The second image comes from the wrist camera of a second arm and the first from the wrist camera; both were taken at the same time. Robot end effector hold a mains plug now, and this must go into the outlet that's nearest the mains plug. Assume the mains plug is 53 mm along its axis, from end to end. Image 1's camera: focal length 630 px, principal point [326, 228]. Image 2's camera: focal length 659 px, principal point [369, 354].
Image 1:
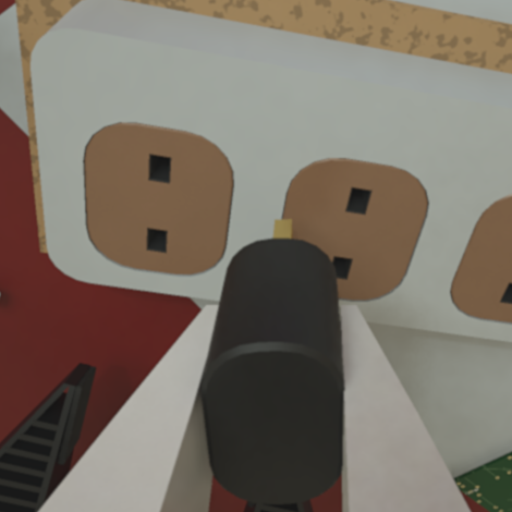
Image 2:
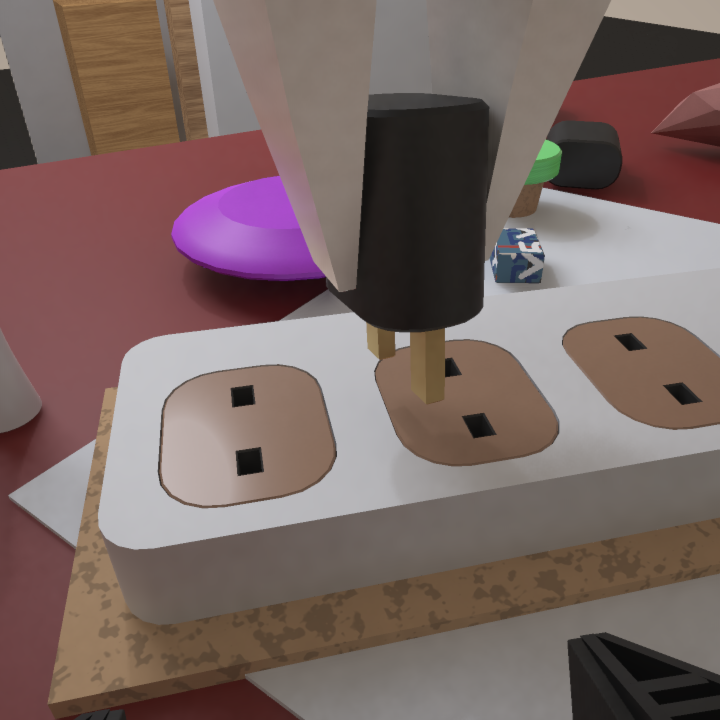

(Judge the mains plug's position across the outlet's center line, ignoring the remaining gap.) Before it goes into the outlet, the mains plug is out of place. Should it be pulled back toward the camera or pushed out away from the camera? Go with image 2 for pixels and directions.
Pushed out
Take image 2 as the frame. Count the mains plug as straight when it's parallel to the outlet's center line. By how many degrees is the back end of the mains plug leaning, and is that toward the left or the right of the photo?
3°, toward the left.
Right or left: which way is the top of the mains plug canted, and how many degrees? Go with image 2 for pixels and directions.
Left, 3 degrees
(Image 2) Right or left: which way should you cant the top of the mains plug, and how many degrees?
Right, 3 degrees
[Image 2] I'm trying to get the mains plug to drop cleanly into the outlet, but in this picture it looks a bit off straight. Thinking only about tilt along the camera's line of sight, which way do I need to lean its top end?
Toward the camera
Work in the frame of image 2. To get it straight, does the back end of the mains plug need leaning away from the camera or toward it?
Toward the camera
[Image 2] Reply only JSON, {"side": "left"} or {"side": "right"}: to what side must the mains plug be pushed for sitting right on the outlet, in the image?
{"side": "right"}
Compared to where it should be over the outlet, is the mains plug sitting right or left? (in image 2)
left
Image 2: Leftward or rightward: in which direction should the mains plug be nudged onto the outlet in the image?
Rightward
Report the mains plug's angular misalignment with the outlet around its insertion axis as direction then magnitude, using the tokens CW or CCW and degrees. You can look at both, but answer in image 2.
CCW 11
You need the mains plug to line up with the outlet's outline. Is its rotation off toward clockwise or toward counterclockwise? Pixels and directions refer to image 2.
It's off toward counterclockwise.
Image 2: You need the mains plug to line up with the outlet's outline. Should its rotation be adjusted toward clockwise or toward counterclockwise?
It should be adjusted toward clockwise.
